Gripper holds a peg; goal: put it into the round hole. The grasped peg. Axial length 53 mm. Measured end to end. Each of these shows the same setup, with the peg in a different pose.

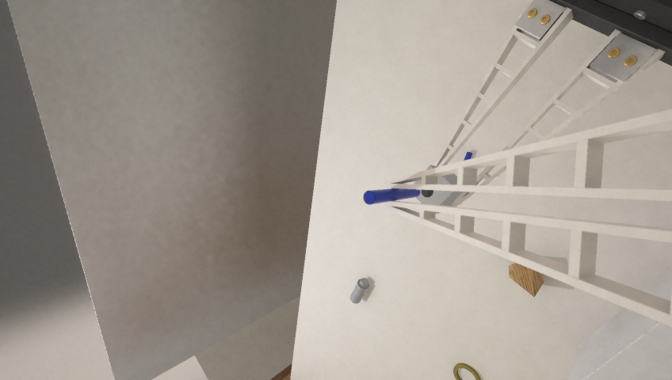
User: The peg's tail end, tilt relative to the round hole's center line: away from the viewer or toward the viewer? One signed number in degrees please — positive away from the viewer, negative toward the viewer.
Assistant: 0

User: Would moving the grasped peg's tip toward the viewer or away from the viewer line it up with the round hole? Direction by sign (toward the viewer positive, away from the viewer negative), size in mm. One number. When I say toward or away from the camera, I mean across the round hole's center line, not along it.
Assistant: -2.2

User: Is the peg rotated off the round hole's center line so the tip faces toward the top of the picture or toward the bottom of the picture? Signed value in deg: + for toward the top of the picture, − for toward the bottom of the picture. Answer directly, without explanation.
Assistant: 3

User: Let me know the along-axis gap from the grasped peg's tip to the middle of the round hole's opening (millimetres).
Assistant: 25.9 mm

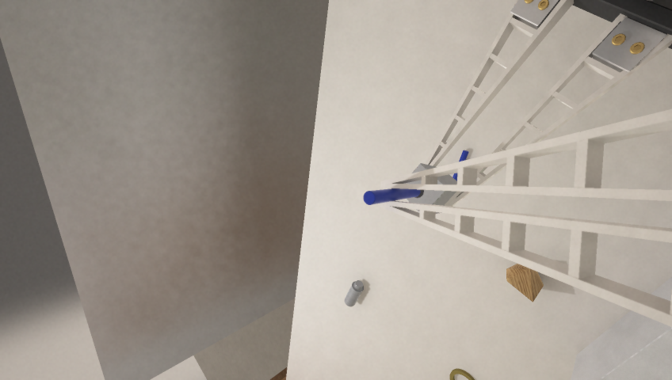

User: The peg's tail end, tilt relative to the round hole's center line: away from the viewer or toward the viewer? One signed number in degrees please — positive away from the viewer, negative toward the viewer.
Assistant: 0

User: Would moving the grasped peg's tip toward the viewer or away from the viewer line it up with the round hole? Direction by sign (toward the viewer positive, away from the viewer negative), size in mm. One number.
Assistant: -2.7

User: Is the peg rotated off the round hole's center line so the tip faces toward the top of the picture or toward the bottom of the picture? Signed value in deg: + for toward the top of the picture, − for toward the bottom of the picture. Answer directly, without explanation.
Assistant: 4

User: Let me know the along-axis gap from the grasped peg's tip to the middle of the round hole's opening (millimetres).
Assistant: 10.0 mm

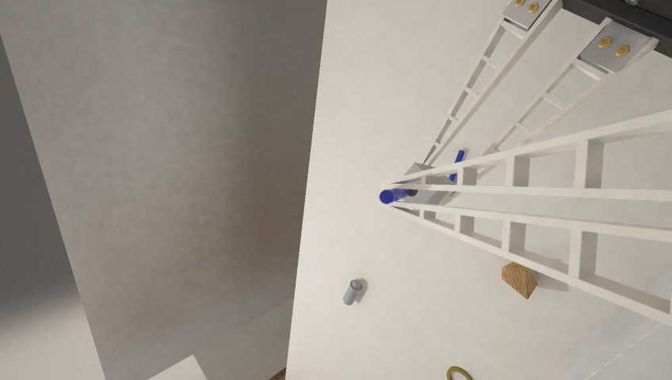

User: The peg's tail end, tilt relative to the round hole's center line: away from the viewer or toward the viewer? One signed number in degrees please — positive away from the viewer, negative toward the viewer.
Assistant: -16

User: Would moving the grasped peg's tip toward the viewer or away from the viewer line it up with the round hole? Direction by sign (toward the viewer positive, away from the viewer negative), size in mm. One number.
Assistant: 0.6

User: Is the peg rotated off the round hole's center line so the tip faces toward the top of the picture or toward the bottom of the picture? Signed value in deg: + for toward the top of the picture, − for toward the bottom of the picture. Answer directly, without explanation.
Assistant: 2

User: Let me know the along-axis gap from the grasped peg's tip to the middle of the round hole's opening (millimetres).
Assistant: 11.1 mm

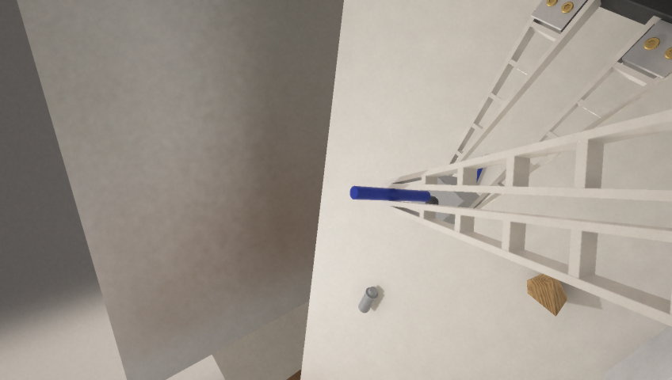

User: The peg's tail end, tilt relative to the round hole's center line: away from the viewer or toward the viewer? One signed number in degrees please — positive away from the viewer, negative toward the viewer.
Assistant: 13

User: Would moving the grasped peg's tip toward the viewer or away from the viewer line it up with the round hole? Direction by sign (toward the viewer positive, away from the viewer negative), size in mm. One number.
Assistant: -1.5

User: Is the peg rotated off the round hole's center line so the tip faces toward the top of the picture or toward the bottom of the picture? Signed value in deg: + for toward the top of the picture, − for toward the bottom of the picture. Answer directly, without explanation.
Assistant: -2

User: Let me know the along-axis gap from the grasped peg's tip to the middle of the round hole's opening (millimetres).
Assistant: 11.8 mm

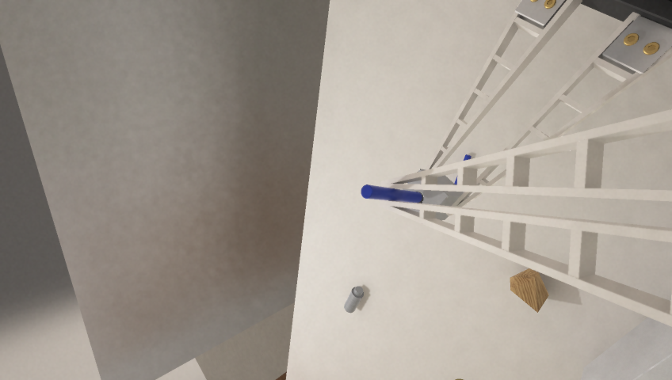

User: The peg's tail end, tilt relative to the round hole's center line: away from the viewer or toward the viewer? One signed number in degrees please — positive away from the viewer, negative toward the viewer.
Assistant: 2

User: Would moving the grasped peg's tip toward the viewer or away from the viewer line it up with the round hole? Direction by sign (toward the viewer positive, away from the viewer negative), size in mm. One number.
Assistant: -1.2

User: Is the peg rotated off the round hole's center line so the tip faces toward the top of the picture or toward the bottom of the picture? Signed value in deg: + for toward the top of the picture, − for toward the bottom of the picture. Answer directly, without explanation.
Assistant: -2

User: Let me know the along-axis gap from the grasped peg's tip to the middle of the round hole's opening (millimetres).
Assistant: 2.5 mm

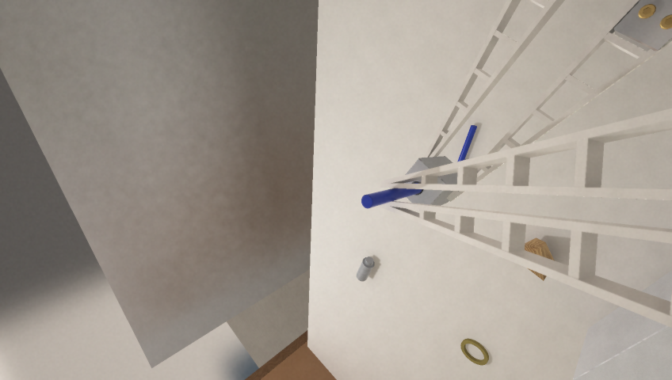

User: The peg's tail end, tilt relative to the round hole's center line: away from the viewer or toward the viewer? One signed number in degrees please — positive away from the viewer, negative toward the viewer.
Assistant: 0

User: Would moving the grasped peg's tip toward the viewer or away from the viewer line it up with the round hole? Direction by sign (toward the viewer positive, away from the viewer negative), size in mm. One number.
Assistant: -0.6

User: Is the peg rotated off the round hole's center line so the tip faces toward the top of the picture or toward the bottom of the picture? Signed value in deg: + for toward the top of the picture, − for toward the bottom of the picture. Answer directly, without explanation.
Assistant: 0

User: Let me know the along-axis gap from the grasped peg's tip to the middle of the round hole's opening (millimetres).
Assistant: 0.6 mm
